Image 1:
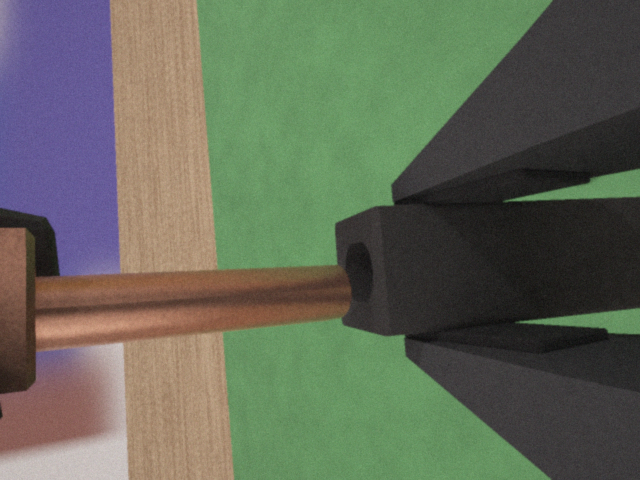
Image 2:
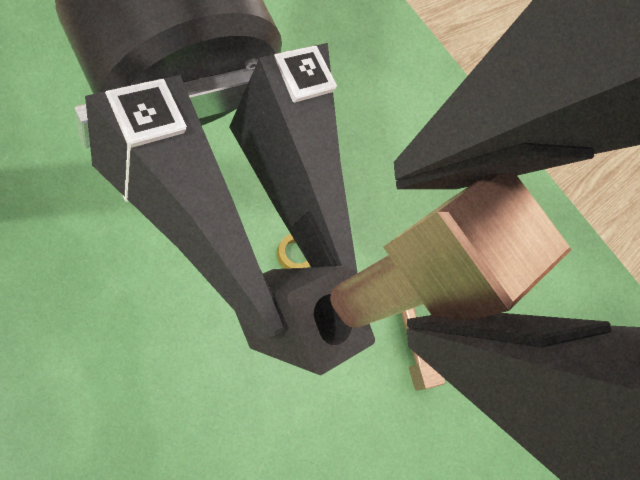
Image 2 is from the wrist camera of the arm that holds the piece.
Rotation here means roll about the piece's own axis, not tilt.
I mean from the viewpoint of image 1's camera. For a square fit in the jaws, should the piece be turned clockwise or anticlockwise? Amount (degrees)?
28° clockwise
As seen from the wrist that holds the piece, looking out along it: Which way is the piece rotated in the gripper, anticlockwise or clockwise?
Anticlockwise
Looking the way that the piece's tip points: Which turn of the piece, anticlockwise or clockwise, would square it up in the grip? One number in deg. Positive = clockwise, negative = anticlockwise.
+28
